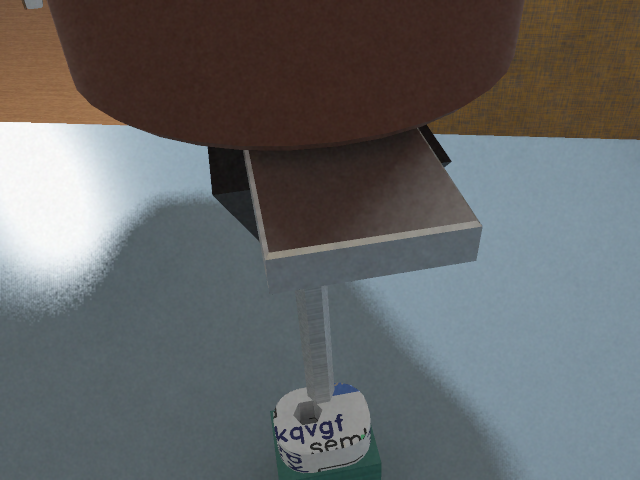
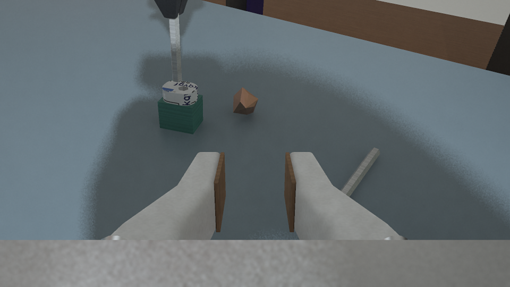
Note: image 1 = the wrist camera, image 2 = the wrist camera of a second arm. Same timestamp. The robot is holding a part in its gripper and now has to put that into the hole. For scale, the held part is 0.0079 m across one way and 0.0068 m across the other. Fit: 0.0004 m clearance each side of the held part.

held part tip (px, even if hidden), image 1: (321, 393)
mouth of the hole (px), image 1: (307, 412)
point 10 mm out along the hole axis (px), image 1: (305, 392)
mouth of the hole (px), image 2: (183, 88)
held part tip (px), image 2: (177, 80)
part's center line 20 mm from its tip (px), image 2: (175, 56)
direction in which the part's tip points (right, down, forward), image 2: [-0.06, 0.82, 0.56]
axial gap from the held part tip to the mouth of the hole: 0.67 cm
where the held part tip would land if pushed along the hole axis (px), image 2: (177, 88)
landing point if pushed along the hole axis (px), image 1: (322, 407)

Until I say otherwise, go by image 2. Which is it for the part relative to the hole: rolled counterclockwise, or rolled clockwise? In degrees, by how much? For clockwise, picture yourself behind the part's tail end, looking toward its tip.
1° counterclockwise

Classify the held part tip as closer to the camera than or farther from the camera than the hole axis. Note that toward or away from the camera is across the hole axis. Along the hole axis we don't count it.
farther

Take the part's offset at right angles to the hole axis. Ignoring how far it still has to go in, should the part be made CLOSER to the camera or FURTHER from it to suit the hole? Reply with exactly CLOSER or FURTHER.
CLOSER
